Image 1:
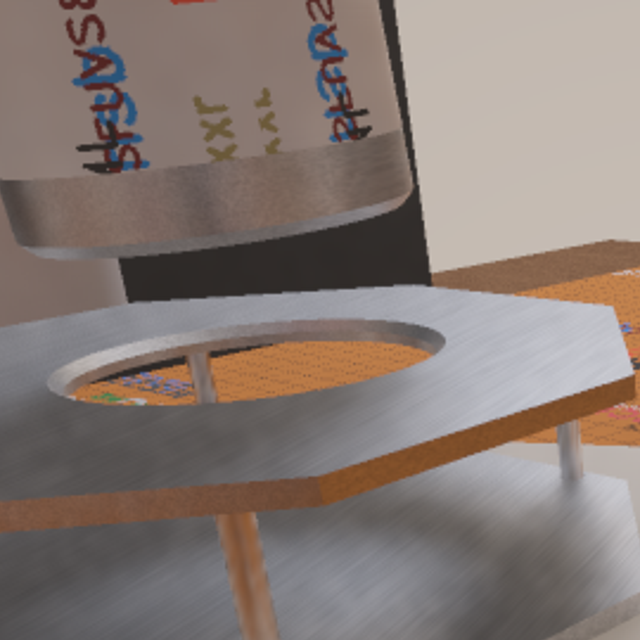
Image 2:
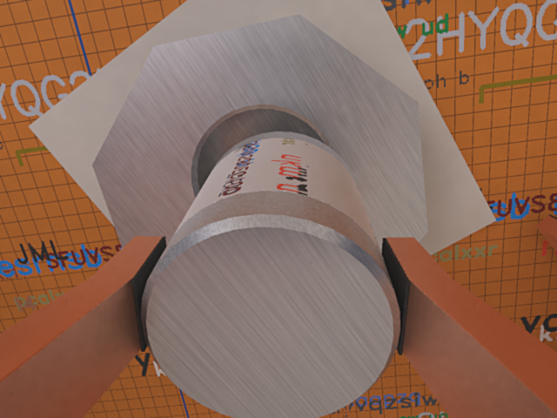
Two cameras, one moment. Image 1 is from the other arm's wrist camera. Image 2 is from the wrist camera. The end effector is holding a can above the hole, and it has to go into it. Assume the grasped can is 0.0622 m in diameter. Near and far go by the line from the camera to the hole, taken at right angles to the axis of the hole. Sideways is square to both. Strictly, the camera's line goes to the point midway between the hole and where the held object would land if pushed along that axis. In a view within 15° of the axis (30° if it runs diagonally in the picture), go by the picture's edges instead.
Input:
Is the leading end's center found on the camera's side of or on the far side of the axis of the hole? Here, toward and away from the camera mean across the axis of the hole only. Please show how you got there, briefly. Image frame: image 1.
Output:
Image 1: leading end at [225, 223], hole at [254, 356]
Image 2: leading end at [281, 205], hole at [264, 179]
Let g be the gap along the axis, d the offset away from image 1's camera, and s the offset to the right in image 1
s ≈ -0.4 mm
In image 1 it looks 21.6 mm out along the axis: 0.98 g + 0.19 d = 21.6
In image 2 it looks 9.1 mm across the axis (right is positive): -0.99 d + 0.16 s = 9.1
Solving: g = 23.8 mm, d = -9.3 mm
Answer: Camera's side
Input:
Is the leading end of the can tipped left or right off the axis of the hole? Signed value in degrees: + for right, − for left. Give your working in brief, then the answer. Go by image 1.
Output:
Leading end at [225, 223]
30 mm back along its center line: [174, 23]
If it were straight, that would be at [186, 22]
The difference has a component of 12.1 px left
At about 6.88 px/mm, that's 12.1 / 6.88 = 1.8 mm
Its rear end leans asin(1.8 / 30) = 3° that way, so its leading end points right
Answer: 3
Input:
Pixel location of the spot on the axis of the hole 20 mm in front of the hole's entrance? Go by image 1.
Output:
[231, 240]
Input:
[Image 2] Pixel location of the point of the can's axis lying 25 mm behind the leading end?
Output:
[278, 234]
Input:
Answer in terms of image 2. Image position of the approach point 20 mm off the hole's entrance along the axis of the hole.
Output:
[261, 193]
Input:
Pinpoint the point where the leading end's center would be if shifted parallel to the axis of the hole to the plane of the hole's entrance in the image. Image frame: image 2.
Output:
[282, 187]
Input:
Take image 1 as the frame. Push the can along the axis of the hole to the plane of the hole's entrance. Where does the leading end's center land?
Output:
[253, 367]
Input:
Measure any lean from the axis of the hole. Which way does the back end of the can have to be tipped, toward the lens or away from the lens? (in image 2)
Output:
Toward the lens
